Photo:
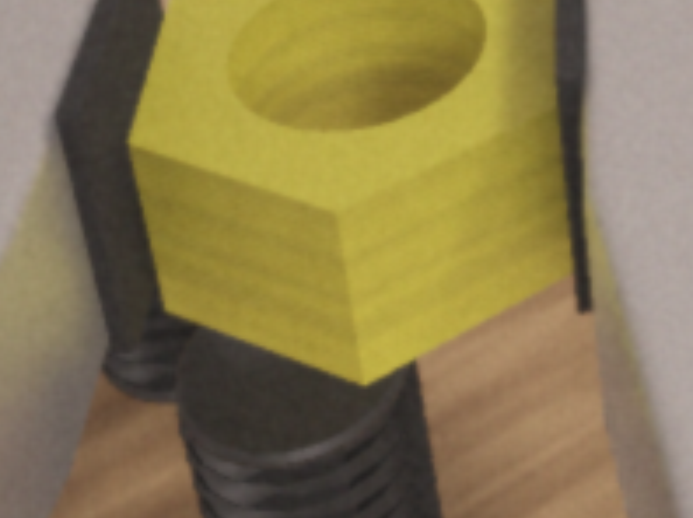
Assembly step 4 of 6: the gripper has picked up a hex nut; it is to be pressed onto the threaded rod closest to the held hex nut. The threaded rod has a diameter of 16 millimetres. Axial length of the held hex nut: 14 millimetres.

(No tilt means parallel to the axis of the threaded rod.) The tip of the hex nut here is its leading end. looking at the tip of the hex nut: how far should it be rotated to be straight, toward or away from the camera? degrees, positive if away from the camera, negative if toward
+3°

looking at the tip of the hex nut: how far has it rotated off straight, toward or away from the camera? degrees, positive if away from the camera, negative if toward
-3°

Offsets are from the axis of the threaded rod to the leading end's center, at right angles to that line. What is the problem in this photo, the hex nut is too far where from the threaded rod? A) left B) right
B

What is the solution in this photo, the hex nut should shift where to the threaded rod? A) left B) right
A

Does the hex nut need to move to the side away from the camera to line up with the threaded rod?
No
